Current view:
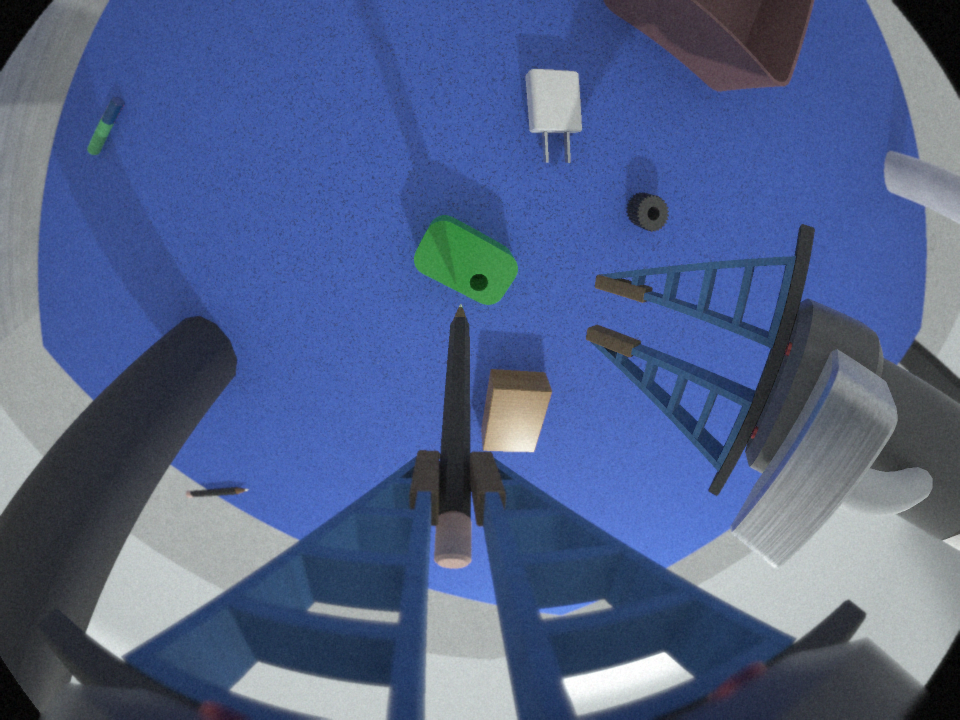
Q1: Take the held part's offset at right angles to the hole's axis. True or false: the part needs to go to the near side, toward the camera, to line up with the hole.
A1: True
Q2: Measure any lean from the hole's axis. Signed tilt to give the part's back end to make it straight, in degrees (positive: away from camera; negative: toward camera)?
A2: -4°
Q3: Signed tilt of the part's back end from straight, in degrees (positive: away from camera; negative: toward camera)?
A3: +4°
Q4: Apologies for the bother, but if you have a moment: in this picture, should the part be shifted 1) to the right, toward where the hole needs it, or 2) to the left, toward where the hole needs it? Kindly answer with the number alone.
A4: 1
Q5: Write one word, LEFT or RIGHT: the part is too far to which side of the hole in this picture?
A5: LEFT
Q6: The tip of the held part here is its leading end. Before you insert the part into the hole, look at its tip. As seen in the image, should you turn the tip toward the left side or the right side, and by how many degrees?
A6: The left side, 2 degrees
